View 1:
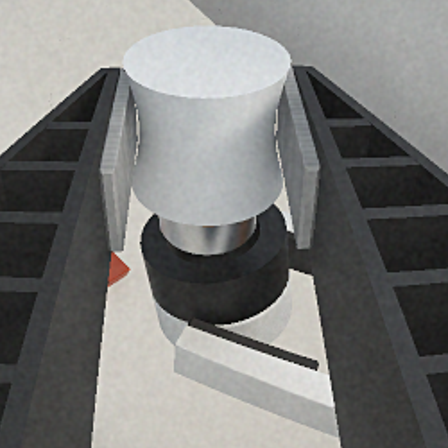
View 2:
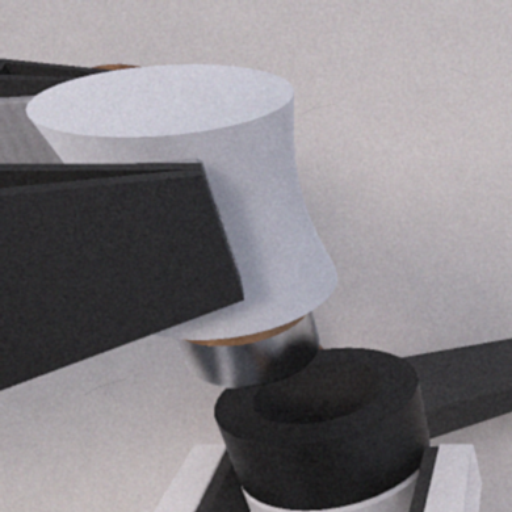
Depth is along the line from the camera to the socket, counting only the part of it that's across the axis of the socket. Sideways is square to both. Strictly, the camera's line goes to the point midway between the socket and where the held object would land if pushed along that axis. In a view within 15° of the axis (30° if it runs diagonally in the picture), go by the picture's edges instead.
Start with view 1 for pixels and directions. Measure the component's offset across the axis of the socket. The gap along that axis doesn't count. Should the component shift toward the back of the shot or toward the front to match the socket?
Toward the back
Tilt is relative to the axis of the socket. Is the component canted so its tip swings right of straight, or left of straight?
Left
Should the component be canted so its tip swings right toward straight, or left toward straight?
Right
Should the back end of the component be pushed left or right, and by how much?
Left, 7°
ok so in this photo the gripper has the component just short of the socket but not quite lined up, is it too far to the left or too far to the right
too far to the left
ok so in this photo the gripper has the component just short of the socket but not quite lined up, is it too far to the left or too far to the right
too far to the left
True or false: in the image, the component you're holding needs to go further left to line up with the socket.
False
